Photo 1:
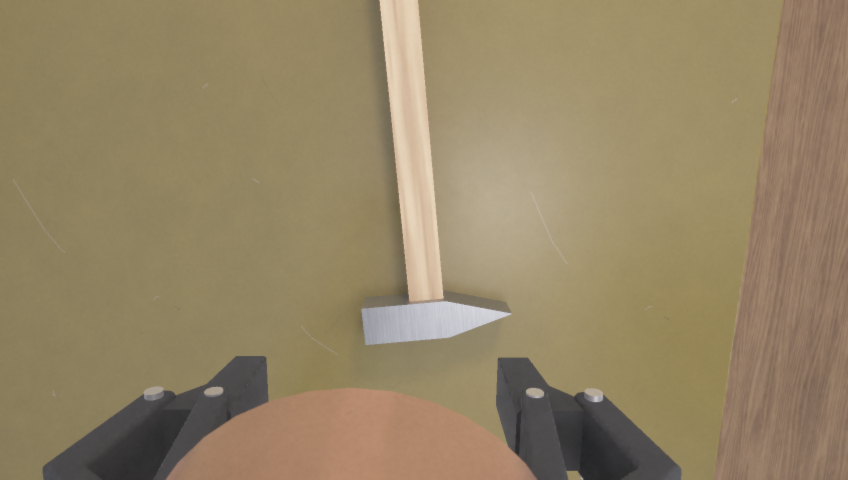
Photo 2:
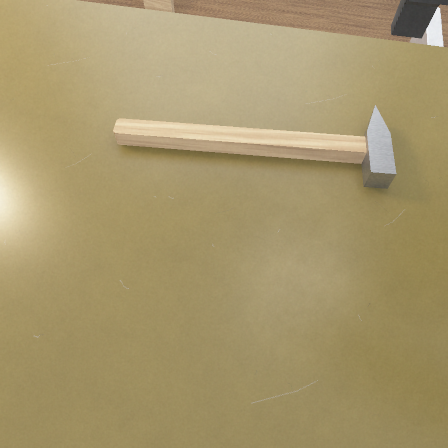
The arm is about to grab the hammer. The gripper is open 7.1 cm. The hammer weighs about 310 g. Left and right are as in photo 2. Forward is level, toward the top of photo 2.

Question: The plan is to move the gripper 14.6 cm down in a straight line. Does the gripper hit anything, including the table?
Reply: No
